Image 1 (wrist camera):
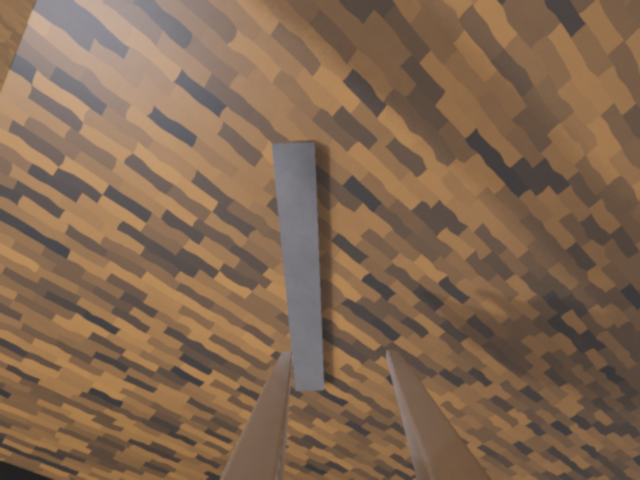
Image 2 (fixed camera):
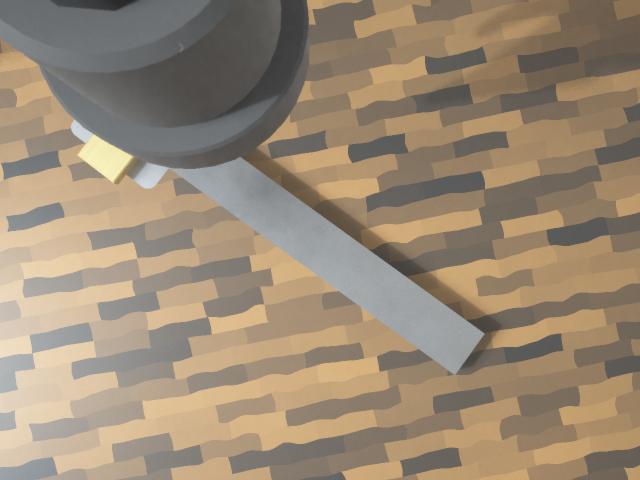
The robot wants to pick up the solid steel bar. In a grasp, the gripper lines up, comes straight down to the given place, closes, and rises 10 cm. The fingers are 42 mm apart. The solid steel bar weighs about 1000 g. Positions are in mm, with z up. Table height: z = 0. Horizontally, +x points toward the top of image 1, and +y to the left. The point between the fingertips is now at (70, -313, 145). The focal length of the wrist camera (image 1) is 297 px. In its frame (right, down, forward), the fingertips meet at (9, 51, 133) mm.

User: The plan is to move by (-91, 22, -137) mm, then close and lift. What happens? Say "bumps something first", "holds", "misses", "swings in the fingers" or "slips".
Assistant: swings in the fingers

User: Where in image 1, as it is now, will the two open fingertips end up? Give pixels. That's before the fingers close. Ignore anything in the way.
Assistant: (283, 317) and (325, 317)

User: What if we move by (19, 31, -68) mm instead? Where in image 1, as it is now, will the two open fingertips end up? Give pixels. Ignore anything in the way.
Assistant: (249, 250) and (316, 249)

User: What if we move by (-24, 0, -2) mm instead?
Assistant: (294, 388) and (380, 387)

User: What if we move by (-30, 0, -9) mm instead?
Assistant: (296, 384) and (376, 383)

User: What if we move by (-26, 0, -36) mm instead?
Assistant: (298, 340) and (368, 339)
